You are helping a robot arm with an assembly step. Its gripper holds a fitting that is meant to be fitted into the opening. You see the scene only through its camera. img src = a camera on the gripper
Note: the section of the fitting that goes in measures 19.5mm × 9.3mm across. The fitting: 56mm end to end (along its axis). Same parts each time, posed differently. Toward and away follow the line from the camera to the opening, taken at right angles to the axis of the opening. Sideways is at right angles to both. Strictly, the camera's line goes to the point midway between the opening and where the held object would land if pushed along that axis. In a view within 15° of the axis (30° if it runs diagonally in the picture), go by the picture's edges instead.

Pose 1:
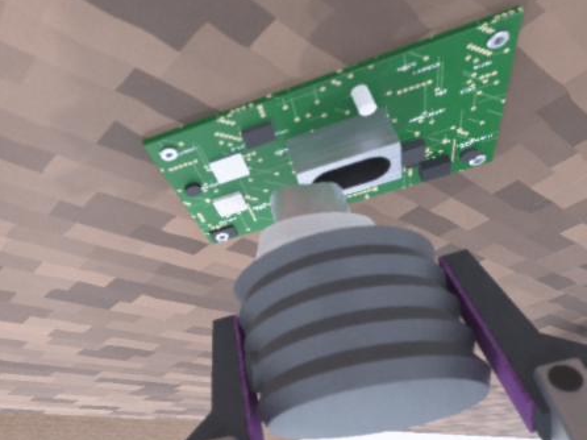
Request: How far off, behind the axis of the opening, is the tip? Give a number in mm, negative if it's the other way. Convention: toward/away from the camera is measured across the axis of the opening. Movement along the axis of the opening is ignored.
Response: -9

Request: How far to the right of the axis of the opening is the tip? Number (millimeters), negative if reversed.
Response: -13

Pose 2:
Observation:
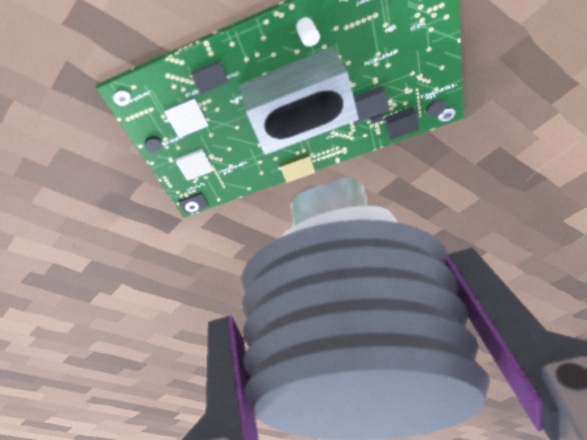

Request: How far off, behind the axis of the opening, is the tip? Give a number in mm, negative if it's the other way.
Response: +12

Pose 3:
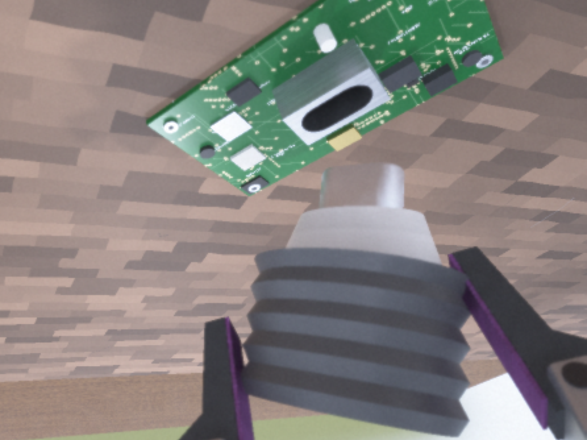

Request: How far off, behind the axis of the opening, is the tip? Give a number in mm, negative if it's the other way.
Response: -13

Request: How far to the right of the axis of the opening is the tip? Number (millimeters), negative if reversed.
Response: 0

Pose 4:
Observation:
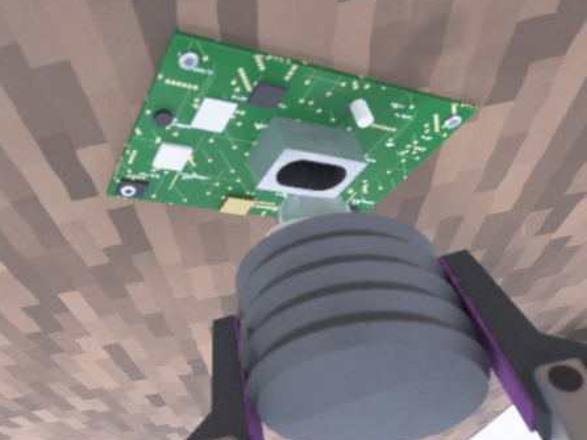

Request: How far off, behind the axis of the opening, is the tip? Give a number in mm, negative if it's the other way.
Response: -2

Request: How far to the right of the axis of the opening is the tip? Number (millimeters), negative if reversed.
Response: -3

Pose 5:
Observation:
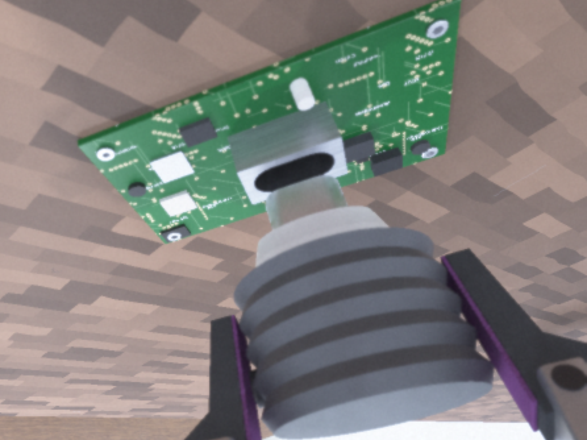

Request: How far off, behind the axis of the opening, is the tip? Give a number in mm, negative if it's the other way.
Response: 0

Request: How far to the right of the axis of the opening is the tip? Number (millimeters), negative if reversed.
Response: 0

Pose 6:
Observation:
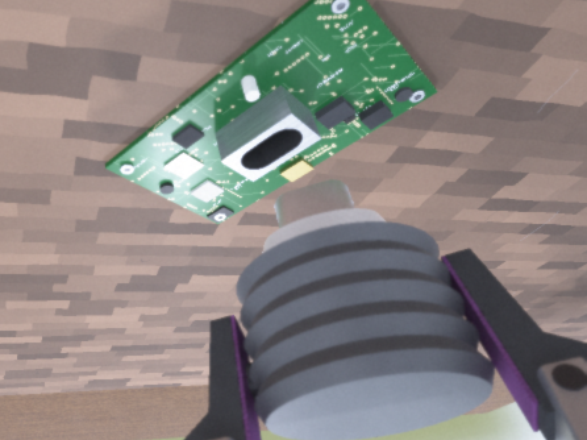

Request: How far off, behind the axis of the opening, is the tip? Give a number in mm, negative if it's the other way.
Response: -13

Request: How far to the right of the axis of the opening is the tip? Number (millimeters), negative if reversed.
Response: +6

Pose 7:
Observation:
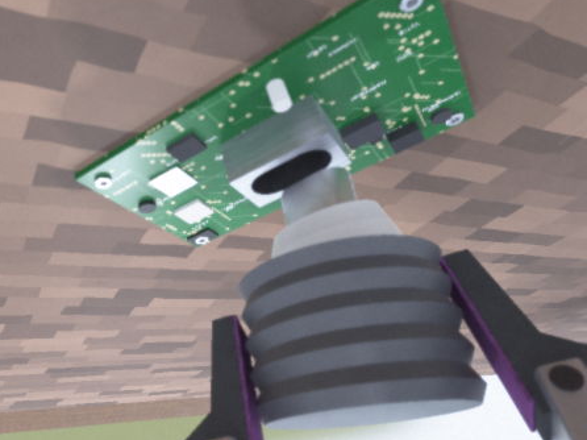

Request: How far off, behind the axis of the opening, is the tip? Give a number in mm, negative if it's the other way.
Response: +3

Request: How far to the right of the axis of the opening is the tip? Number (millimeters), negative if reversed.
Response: +4

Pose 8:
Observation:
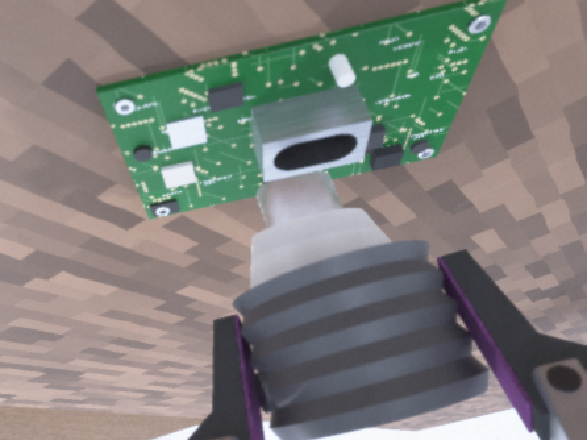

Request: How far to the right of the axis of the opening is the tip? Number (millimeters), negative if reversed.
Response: -8
